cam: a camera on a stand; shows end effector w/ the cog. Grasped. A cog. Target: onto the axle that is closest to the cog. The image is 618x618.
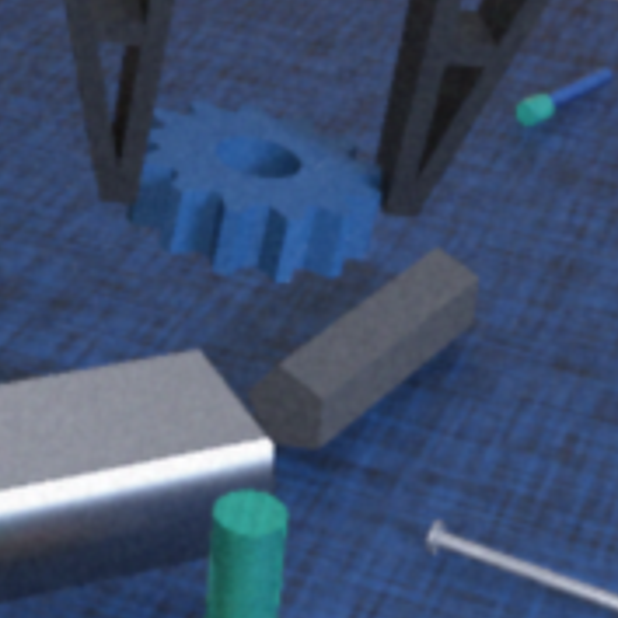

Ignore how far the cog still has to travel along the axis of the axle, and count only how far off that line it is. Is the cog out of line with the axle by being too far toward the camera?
No

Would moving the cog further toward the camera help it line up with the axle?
Yes

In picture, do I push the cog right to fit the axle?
Yes

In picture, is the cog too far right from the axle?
No

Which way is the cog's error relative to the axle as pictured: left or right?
Left

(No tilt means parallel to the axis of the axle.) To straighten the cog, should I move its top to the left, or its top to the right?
Top to the left

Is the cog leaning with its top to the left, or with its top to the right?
Top to the right

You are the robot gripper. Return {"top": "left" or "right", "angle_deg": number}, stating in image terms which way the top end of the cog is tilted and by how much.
{"top": "right", "angle_deg": 7}
